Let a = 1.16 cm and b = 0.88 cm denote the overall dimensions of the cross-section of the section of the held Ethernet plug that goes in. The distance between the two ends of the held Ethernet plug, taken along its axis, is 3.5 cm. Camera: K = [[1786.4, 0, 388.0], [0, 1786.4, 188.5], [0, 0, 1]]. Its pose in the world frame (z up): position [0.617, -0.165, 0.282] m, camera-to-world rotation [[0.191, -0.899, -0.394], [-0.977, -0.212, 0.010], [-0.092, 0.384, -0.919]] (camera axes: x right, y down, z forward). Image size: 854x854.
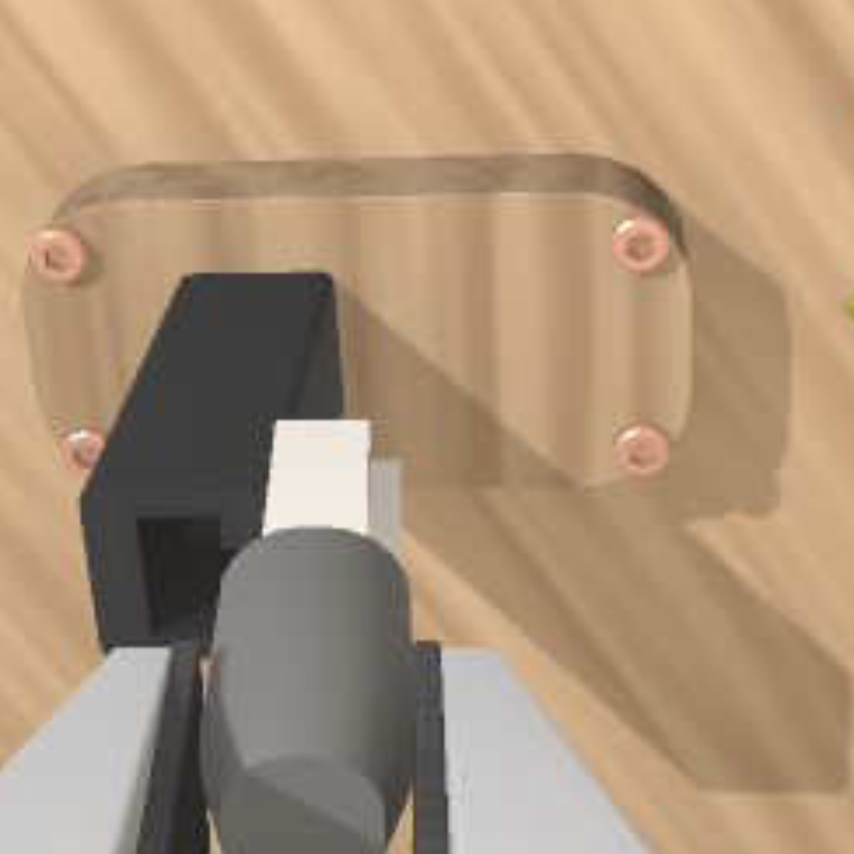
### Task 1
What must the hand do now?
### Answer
Tilt the held Ethernet plug's back end 5° left, pivoting on its tip. Turn it 4° counterclockwise, as seen from its back end. Shift the held Ethernet plug 9 mm left and 24 mm away from the camera. Then slide it straight in.
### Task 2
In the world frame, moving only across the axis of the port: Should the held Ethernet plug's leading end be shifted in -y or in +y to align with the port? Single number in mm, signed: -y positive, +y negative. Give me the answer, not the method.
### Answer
-10
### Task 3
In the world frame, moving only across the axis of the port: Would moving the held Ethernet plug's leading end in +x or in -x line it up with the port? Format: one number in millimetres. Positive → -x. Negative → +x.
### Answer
+23
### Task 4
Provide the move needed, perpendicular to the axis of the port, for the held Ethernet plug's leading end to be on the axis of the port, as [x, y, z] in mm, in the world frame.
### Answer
[-23.3, 10.4, 0.0]
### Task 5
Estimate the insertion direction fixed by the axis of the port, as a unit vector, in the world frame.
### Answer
[0.00, 0.00, -1.00]
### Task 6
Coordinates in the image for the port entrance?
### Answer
(184, 577)
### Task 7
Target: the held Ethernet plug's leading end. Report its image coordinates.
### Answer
(323, 487)
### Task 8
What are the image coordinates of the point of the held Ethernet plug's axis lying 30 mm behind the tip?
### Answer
(306, 769)
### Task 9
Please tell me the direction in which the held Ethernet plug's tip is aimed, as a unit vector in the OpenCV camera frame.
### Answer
[0.00, -0.38, 0.93]
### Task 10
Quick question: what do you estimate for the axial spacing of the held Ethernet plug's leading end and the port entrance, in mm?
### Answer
18 mm
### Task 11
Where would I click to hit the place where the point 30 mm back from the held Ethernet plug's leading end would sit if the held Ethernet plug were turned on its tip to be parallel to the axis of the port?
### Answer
(257, 770)
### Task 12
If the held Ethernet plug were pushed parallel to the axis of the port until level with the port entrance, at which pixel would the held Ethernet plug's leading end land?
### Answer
(350, 371)
